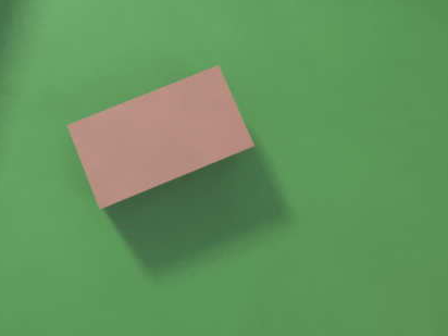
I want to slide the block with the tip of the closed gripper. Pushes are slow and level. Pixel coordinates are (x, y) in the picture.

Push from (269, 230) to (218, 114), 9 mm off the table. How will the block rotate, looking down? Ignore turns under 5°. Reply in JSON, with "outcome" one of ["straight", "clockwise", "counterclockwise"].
{"outcome": "counterclockwise"}
